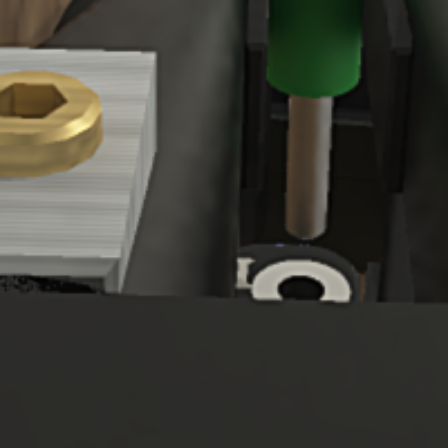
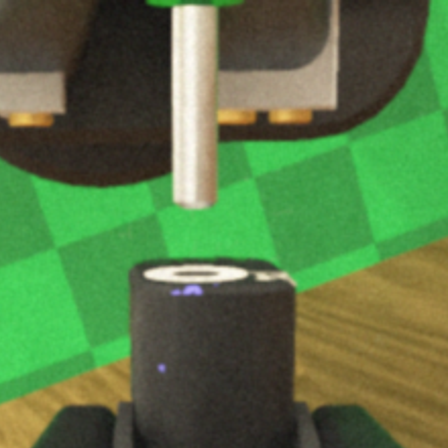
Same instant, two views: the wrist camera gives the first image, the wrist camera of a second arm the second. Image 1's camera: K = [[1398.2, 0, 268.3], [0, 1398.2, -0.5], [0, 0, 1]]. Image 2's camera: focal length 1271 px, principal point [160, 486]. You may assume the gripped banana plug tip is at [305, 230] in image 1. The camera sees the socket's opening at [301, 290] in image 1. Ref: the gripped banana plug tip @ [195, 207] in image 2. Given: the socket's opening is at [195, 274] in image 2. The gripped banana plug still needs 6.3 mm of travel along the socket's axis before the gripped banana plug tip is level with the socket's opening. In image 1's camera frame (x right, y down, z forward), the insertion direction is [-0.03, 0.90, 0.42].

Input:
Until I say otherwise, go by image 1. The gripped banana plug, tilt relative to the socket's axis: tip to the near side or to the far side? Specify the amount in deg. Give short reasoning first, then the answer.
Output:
Tip at [305, 230]
20 mm back along its center line: [312, 54]
If it were straight, that would be at [314, 49]
The difference has a component of 4.8 px to the near side
At about 4.97 px/mm, that's 4.8 / 4.97 = 1.0 mm
Its rear end leans asin(1.0 / 20) = 3° that way, so its tip points to the far side
=> 3 degrees to the far side
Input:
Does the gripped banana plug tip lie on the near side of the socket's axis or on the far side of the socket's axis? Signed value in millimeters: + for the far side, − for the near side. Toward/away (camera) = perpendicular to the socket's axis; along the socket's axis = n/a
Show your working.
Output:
Image 1: tip at [305, 230], socket at [301, 290]
Image 2: tip at [195, 207], socket at [195, 274]
Let g be the gap along the axis, d the offset away from image 1's camera, and s the offset to the right in image 1
s ≈ 0.1 mm
In image 1 it looks 5.7 mm out along the axis: 0.8 g + 0.6 d = 5.7
In image 2 it looks 6.1 mm out along the axis: 0.99 g - 0.13 d - 0.01 s = 6.1
Solving: g = 6.3 mm, d = 1.1 mm
=> 1.1
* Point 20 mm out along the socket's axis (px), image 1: [309, 114]
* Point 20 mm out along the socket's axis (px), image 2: [195, 51]
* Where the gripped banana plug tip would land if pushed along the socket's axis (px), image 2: [195, 275]
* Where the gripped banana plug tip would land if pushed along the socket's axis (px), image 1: [302, 282]
